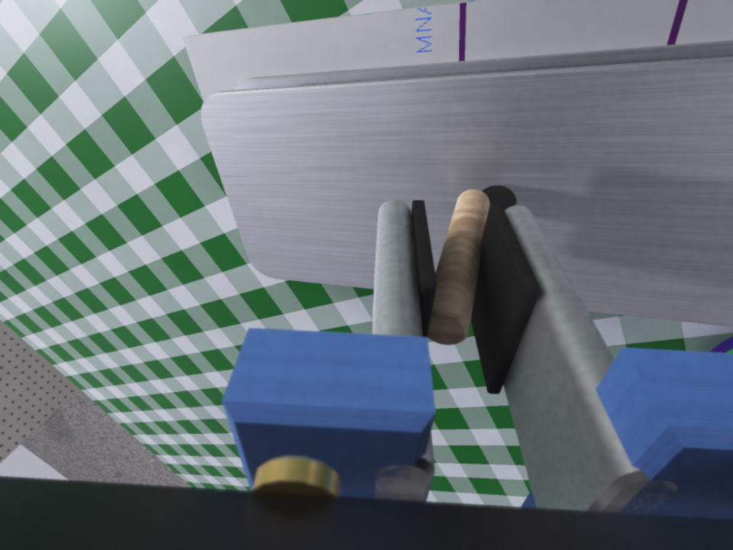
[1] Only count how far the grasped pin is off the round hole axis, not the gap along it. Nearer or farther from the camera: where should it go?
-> farther

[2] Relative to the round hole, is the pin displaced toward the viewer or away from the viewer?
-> Toward the viewer

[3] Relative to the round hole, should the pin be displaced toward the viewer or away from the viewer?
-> Away from the viewer

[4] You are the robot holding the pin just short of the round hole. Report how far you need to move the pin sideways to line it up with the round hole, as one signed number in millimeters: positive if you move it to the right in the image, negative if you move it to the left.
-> +5 mm

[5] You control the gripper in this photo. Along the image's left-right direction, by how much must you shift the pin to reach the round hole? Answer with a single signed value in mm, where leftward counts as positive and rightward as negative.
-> -5 mm
